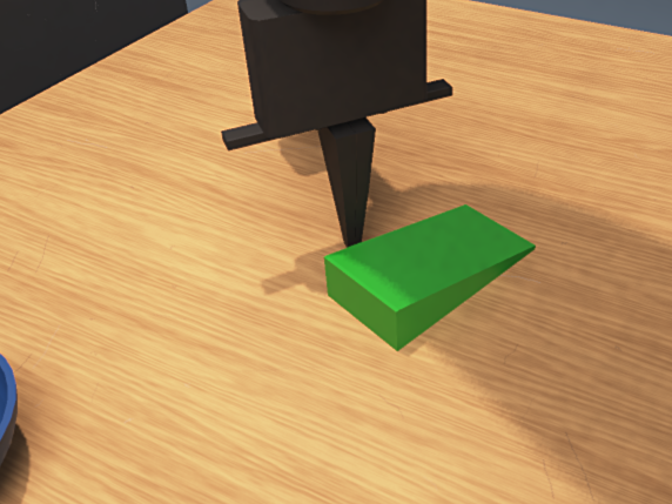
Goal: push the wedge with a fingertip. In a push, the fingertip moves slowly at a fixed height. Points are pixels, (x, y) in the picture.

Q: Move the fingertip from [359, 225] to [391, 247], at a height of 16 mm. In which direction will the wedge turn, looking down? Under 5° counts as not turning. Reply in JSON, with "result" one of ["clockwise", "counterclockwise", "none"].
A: {"result": "none"}
